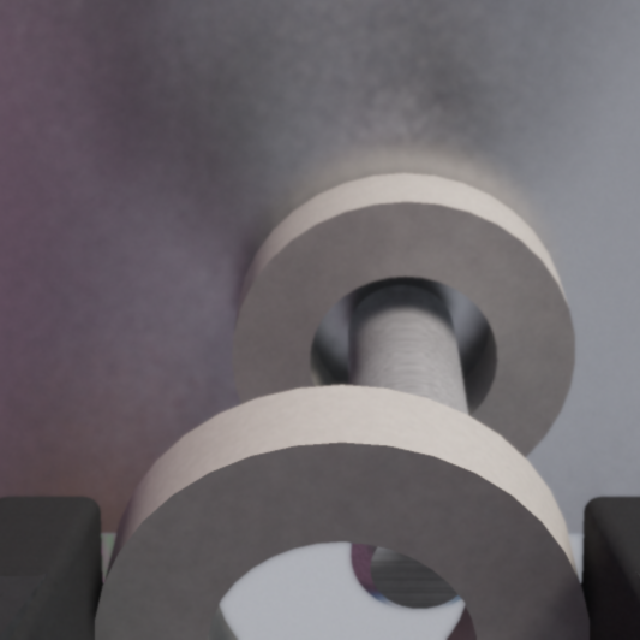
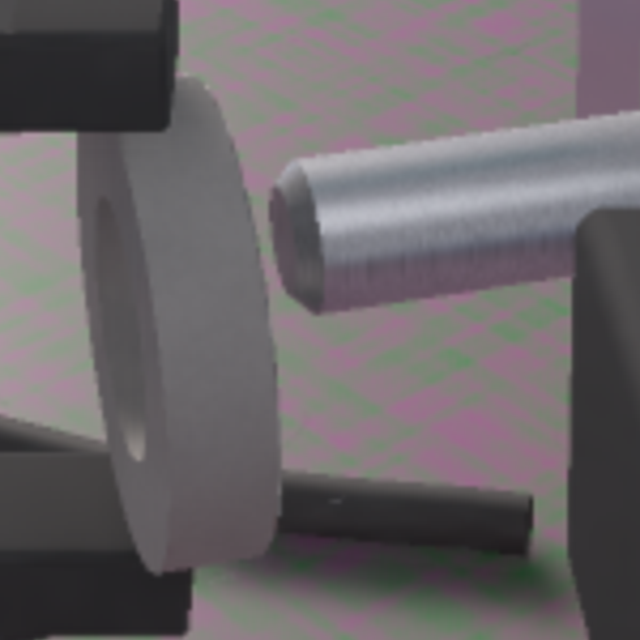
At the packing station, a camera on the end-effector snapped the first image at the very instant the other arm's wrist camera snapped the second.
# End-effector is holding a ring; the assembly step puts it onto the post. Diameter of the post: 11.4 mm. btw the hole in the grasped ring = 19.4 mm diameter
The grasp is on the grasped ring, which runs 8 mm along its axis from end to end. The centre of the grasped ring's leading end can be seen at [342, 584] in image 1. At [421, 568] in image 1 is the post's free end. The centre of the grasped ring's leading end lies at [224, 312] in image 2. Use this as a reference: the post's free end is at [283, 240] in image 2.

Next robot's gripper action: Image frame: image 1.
Shift the ring 6.3 mm to the right. Then push it straight on.

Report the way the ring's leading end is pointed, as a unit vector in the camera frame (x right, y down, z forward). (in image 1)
[0.00, -0.44, 0.90]

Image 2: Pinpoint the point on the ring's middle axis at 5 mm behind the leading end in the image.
[158, 322]

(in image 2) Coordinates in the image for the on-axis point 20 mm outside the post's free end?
[12, 280]

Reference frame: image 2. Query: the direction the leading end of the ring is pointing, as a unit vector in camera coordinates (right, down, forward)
[0.97, -0.11, 0.21]

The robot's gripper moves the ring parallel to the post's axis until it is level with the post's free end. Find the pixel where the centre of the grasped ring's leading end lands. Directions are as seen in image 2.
[279, 303]

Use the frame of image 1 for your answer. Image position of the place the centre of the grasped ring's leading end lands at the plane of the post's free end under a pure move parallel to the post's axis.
[342, 551]

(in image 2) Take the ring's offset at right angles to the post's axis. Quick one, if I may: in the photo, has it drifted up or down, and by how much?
Down, 4.5 mm

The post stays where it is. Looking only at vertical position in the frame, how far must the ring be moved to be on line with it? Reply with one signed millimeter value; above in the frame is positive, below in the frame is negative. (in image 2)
+4.5 mm

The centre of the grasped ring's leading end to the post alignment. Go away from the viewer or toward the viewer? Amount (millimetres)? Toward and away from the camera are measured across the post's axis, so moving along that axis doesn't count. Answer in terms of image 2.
4.7 mm toward

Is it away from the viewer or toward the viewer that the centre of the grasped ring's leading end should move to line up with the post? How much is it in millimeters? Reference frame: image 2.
4.7 mm toward
